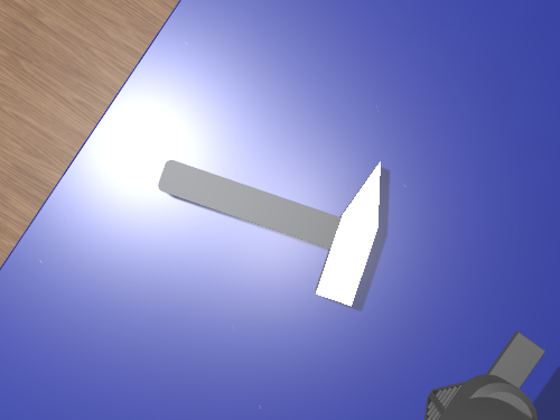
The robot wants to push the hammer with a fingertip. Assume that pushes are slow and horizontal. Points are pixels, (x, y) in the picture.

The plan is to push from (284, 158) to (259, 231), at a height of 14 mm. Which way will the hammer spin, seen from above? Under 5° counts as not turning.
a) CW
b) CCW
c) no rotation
b
